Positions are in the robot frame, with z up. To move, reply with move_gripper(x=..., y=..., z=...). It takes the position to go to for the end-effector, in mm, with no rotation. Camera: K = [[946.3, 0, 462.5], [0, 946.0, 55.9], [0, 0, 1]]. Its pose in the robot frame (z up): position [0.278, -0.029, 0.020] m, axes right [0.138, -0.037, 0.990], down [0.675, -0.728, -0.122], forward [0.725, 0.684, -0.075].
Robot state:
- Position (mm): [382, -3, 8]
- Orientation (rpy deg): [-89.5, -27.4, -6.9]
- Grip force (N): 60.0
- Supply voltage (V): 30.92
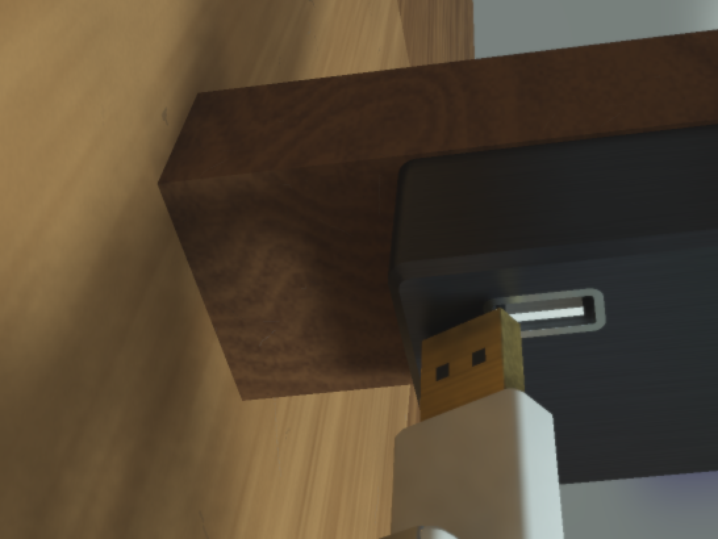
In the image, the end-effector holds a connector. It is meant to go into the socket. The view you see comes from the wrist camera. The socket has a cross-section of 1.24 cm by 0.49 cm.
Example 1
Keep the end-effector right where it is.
move_gripper(x=382, y=-3, z=8)

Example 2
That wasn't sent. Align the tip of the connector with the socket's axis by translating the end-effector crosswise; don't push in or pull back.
move_gripper(x=381, y=-3, z=17)

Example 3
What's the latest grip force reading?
60.0 N
